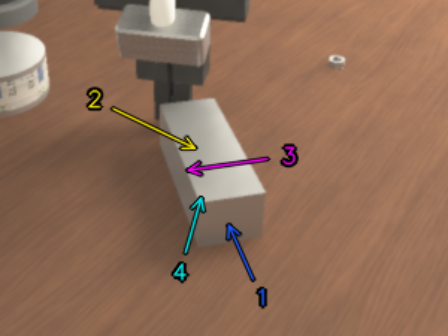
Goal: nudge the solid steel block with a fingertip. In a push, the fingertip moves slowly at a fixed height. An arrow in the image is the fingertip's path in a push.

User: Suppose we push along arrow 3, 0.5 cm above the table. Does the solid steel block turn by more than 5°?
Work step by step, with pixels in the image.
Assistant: The push goes from (267, 158) to (188, 170).
In the image, it goes mostly left.
The center of mass is at (206, 166). Projected to the push's height, it's at (206, 181).
The push's line passes above the center of mass.
Pushing left, above the center of mass, turns it counterclockwise.
Answer: Yes
